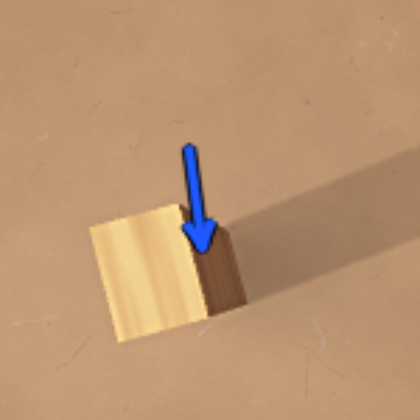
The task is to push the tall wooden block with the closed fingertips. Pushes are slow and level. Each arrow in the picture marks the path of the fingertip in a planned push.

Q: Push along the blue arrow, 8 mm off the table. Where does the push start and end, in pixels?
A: From (189, 149) to (202, 247)

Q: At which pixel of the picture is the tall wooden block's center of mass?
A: (185, 274)

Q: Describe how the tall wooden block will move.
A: It slides along with almost no turn.
